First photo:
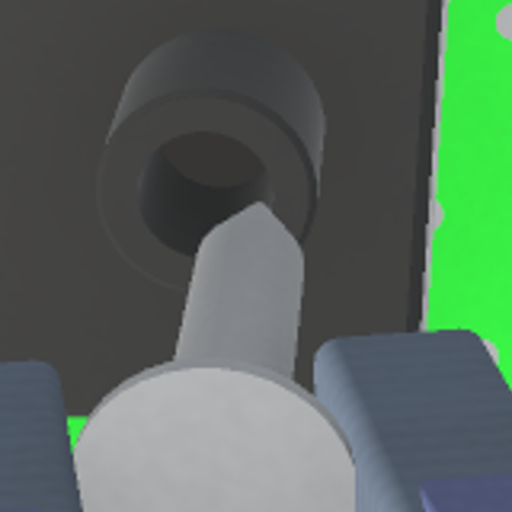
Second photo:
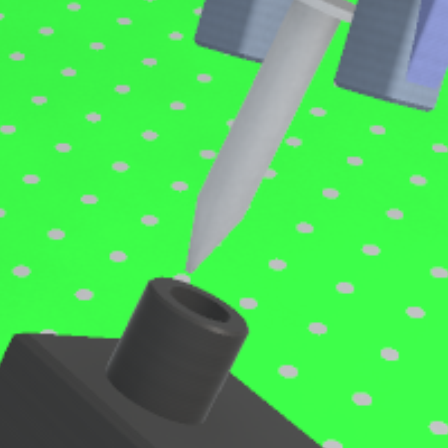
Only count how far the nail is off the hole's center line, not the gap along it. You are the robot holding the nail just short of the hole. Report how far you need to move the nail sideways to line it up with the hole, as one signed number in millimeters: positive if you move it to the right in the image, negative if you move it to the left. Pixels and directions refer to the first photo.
-2.9 mm
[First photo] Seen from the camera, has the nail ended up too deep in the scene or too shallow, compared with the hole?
Too shallow
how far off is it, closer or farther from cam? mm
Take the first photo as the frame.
closer, 0.6 mm
